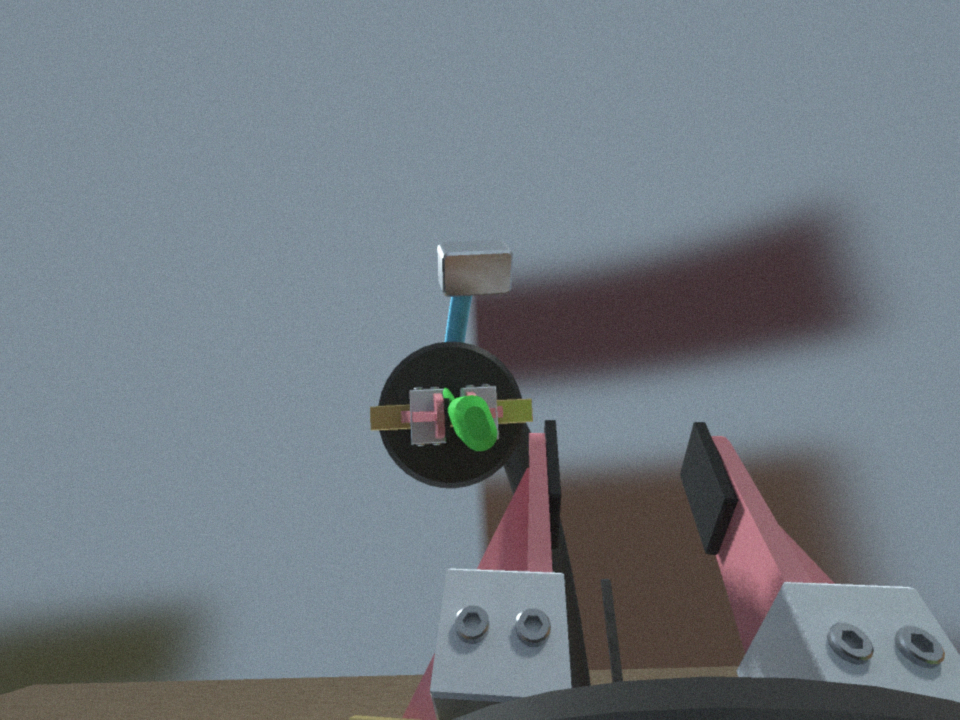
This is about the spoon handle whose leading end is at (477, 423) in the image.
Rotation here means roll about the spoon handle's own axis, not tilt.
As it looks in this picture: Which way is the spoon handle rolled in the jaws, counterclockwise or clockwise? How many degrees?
19° counterclockwise
